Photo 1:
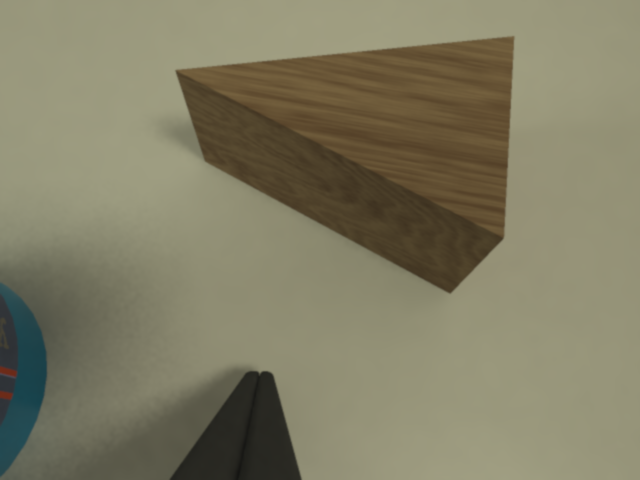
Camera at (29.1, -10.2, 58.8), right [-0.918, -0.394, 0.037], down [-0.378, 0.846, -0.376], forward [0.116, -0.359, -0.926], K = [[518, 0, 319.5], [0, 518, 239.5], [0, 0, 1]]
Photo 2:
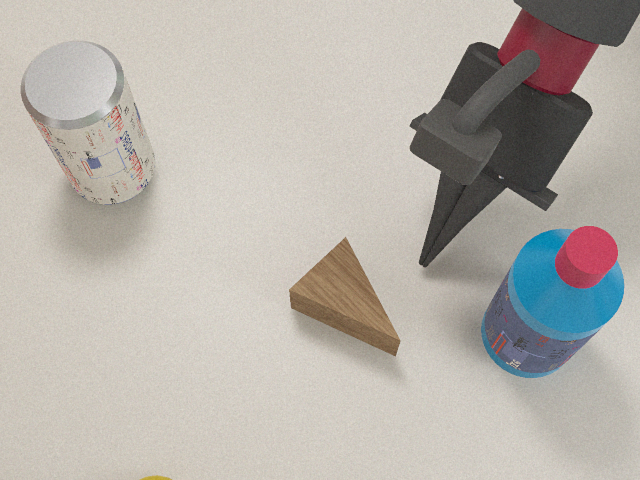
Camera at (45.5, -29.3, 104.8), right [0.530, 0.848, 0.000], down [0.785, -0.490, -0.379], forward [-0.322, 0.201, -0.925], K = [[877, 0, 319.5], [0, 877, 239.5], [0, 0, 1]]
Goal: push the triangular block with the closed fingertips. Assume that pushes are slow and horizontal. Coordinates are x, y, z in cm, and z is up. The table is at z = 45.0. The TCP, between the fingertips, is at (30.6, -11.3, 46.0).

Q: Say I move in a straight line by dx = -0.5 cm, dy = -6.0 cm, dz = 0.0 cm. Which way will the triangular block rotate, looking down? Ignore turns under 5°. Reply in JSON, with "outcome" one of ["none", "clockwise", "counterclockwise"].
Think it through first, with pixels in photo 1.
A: The push goes from (259, 377) to (370, 183).
In photo 1, it goes mostly up.
The center of mass is at (382, 156). Projected to the push's height, it's at (377, 175).
The push's line passes through the center of mass.
Pushing up, through the center of mass, slides it with almost no turn.
Answer: {"outcome": "none"}
